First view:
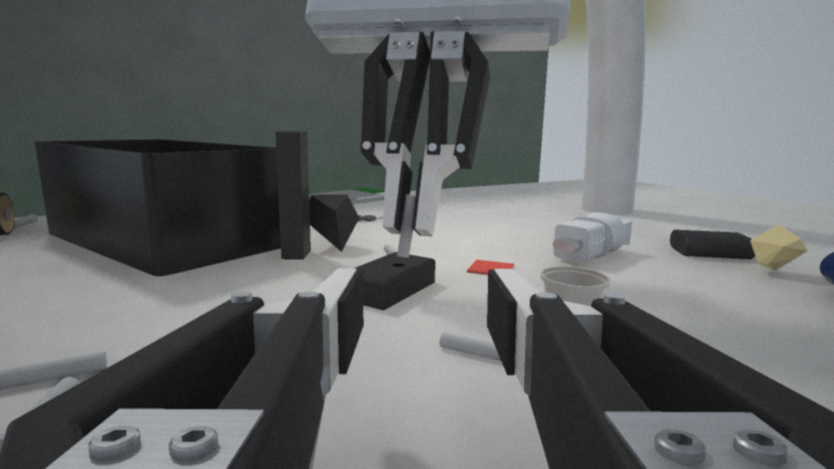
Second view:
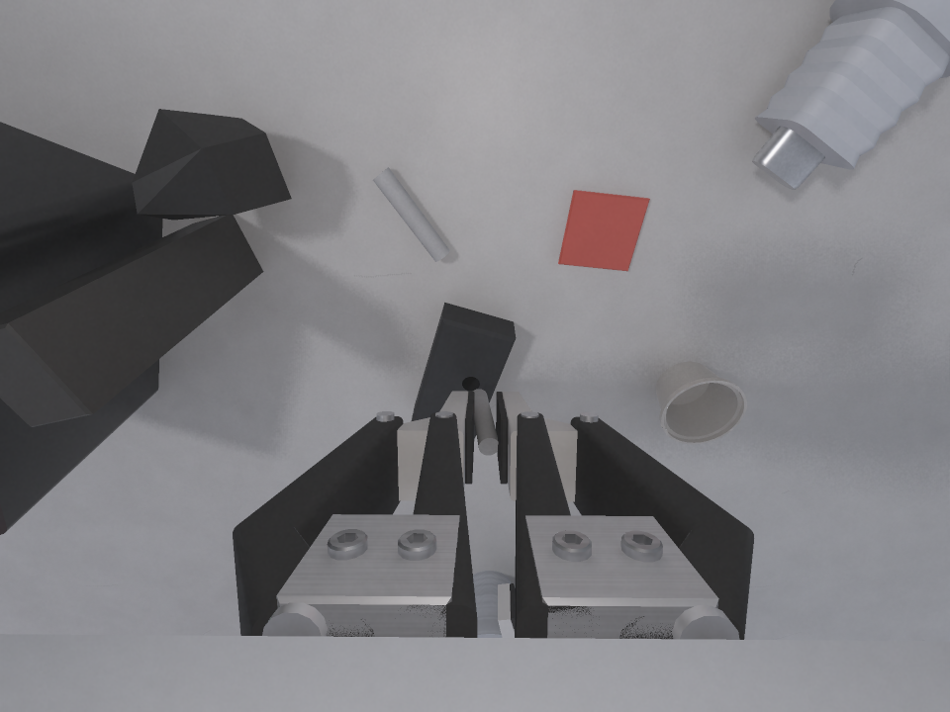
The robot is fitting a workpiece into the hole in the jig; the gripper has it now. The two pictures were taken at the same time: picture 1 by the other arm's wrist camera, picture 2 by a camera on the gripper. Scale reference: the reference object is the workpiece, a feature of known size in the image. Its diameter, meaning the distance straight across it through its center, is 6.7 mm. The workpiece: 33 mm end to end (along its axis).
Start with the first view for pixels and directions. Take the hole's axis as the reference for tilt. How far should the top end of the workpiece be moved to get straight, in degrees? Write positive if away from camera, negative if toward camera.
-7°

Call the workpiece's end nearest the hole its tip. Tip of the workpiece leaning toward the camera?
Yes

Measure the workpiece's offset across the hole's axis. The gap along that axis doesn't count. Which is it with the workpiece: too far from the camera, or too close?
Too close to the camera, 2.5 mm.

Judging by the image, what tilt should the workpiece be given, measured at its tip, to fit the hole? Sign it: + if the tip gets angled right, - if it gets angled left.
8°

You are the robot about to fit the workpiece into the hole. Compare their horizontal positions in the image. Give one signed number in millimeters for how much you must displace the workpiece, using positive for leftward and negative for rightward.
+2.5 mm

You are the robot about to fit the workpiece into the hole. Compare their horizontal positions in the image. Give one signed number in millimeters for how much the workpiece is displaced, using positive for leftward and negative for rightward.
-2.5 mm
